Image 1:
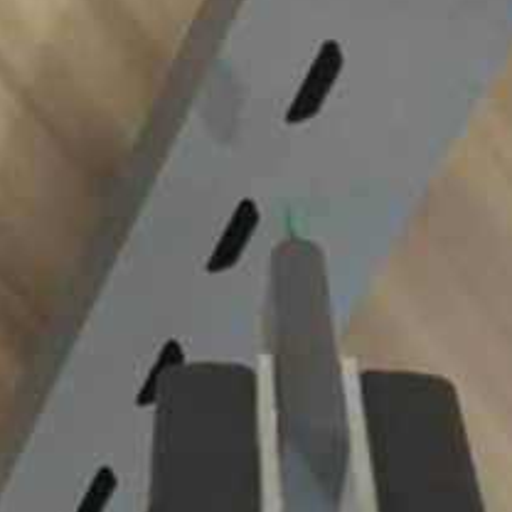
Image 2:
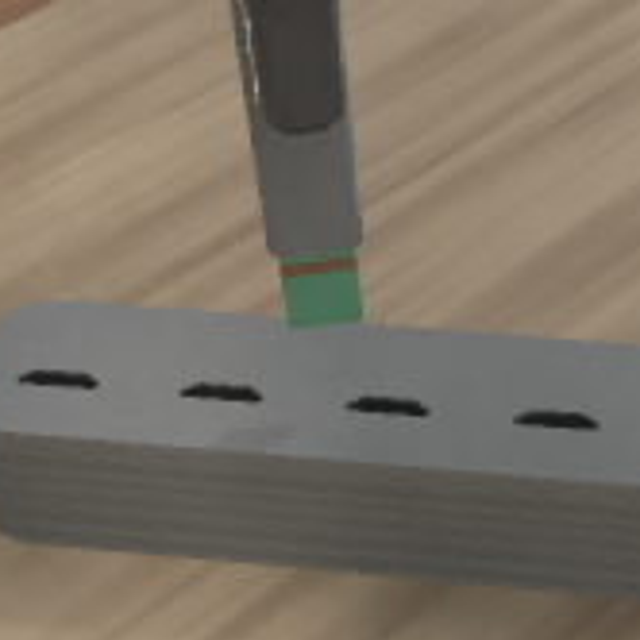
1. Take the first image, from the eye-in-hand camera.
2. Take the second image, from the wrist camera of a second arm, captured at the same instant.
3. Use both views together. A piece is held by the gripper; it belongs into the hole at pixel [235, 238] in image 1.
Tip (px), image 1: (288, 235)
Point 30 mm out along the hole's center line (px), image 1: (266, 428)
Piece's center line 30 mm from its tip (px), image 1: (304, 423)
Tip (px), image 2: (325, 321)
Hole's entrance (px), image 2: (388, 405)
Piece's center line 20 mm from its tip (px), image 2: (302, 143)
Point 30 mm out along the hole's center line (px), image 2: (374, 129)
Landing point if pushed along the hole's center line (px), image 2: (330, 392)
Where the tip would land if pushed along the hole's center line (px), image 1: (278, 190)
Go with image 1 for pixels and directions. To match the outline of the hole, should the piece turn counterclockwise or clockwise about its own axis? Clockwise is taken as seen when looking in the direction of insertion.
Clockwise
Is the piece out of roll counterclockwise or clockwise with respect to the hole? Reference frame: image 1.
Counterclockwise
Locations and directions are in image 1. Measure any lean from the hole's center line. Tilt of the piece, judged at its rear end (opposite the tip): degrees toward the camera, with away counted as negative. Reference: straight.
4°
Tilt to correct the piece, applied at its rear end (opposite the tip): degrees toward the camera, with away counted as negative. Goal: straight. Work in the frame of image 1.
-4°
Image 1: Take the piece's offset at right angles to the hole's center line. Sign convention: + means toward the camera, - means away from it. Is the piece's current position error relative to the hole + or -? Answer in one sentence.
The error is +.
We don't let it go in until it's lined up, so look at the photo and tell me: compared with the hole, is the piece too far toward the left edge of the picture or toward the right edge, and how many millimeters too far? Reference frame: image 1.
Toward the right edge, 5 mm
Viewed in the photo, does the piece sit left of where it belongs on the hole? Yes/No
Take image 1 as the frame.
No
